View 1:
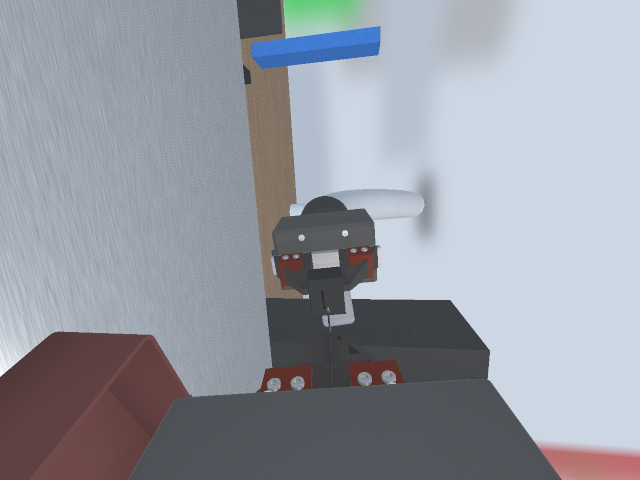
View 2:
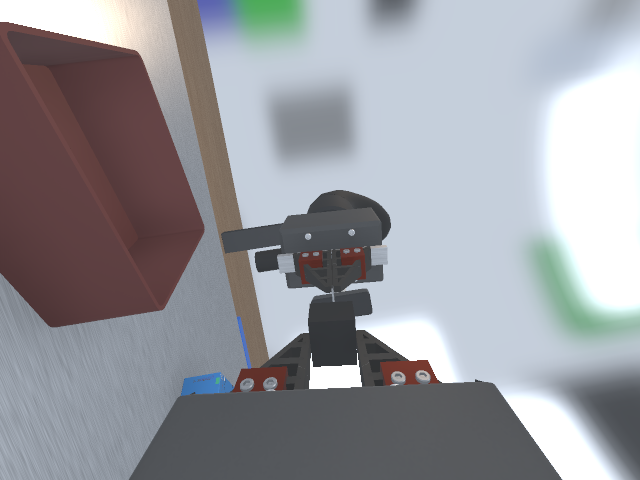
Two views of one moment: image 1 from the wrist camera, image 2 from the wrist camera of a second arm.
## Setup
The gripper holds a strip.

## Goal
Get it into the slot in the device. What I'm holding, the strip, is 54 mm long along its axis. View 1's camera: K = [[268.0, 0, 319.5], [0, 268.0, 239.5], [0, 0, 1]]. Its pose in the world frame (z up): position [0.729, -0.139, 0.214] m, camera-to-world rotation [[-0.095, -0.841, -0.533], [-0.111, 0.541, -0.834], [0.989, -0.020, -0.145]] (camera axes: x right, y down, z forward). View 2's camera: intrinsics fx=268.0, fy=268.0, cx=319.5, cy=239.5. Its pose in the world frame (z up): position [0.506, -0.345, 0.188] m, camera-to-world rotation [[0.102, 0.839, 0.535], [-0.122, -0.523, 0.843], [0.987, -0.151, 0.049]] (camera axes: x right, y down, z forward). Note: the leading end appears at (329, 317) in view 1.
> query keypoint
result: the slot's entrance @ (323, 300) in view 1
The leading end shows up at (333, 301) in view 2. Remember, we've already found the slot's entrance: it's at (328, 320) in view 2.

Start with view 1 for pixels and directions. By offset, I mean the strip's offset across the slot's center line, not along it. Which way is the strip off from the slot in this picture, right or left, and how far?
Right, 3.1 mm
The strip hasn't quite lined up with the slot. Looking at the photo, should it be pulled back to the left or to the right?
It should be pulled back to the left.
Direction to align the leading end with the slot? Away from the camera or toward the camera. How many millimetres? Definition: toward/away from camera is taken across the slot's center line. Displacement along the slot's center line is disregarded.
Away, 0.4 mm
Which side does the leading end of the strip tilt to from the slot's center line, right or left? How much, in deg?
0°
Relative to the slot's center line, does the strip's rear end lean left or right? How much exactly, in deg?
0°
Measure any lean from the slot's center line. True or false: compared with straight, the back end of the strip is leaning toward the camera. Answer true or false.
true
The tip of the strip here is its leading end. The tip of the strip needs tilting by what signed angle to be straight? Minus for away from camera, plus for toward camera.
+8°
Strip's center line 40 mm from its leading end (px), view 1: (331, 367)
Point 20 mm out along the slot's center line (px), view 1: (323, 320)
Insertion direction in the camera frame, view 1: [0.01, -0.32, 0.95]
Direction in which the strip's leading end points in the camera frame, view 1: [0.02, -0.19, 0.98]
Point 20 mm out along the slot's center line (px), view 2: (327, 299)
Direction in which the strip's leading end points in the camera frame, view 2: [-0.05, 0.20, -0.98]
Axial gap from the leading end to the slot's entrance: 18.3 mm
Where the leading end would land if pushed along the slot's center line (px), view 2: (334, 320)
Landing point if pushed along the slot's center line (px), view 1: (328, 299)
